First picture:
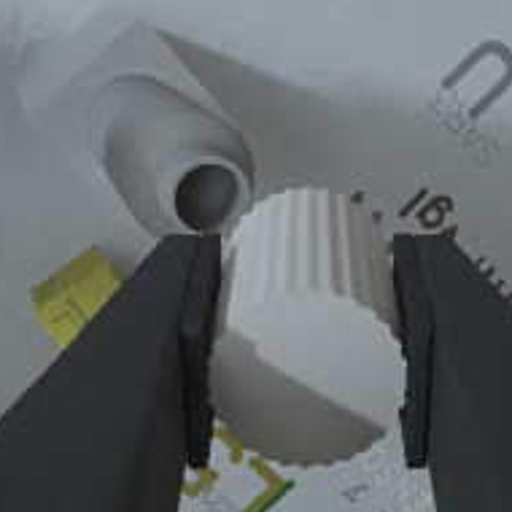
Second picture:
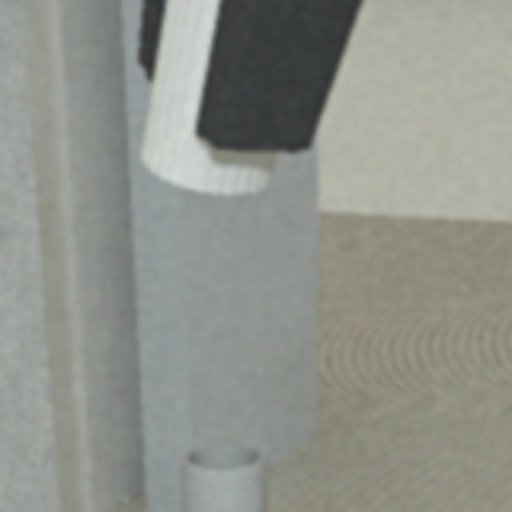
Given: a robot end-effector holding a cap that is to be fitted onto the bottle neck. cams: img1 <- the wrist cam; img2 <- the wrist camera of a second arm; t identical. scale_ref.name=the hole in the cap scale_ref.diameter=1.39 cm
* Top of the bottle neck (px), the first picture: [209, 199]
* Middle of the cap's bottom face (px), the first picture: [307, 264]
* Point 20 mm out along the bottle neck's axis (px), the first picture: [240, 229]
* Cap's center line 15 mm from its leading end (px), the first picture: [307, 323]
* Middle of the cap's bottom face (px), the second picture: [206, 166]
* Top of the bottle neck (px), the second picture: [223, 456]
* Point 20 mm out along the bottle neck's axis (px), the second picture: [219, 315]
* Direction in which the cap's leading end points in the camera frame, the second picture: [-0.15, 0.79, 0.60]
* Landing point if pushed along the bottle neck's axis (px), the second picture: [215, 450]
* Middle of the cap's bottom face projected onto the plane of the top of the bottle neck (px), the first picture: [232, 197]

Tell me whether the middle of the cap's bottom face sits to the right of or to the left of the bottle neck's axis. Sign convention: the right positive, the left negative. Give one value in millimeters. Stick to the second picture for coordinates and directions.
-1.1

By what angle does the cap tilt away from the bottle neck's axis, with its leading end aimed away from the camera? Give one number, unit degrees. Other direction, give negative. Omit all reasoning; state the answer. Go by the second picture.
12

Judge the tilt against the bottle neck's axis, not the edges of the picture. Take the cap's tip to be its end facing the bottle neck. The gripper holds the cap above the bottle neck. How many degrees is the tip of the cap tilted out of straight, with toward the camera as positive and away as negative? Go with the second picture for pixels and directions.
-12°

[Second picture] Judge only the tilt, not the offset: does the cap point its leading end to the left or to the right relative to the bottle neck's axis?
Left

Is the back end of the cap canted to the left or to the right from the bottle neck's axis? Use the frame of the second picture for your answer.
Right

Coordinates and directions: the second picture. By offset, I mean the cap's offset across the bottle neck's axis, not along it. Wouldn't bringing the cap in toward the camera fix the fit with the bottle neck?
Yes

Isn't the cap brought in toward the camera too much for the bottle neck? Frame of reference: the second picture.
No

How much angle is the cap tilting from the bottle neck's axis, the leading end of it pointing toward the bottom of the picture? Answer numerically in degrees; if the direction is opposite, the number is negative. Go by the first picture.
-8

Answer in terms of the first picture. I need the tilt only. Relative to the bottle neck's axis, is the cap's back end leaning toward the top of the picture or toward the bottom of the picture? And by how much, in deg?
Down, 8 degrees

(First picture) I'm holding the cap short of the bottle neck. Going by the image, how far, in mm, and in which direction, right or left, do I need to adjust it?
3.2 mm, left

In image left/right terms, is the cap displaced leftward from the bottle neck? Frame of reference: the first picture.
No
